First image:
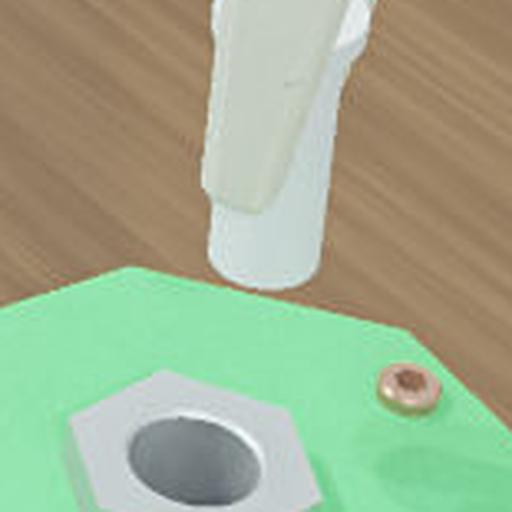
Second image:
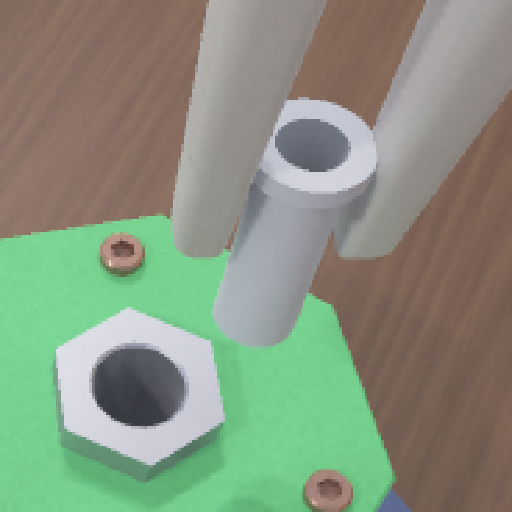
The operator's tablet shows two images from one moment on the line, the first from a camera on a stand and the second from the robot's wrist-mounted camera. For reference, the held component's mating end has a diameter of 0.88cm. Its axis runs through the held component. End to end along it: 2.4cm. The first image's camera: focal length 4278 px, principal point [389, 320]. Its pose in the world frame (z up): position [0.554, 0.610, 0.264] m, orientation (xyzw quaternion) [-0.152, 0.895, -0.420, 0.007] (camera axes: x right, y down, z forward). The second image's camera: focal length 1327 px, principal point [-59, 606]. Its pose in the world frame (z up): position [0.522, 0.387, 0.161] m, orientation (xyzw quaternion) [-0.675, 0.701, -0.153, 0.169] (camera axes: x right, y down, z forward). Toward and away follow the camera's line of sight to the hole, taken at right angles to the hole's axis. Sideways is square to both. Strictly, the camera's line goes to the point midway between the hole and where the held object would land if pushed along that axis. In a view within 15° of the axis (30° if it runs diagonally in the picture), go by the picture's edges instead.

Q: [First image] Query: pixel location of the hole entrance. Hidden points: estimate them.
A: [195, 458]

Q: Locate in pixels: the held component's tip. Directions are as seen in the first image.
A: [263, 255]

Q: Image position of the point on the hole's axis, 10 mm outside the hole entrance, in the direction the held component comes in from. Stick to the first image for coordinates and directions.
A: [218, 363]

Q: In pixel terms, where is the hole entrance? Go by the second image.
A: [139, 384]

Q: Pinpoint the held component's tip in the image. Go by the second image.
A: [254, 315]

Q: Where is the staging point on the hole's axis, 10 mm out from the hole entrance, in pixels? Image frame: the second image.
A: [154, 336]

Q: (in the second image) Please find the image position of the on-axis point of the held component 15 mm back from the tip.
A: [289, 213]

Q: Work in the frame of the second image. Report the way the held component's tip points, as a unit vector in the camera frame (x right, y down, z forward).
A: [-0.02, 0.46, 0.89]

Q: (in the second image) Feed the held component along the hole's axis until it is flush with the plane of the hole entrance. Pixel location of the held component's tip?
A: [225, 382]

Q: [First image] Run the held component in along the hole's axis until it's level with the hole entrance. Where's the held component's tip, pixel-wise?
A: [231, 384]

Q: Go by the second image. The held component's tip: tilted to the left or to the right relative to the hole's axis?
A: Right

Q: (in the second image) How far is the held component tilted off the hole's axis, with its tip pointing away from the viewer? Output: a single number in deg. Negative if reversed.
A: -5

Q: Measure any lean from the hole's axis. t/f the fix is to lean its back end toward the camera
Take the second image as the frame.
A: true

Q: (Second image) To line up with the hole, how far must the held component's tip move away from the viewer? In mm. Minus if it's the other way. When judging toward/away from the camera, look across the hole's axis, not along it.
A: -4

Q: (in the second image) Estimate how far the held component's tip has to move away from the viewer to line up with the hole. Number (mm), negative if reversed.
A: -4
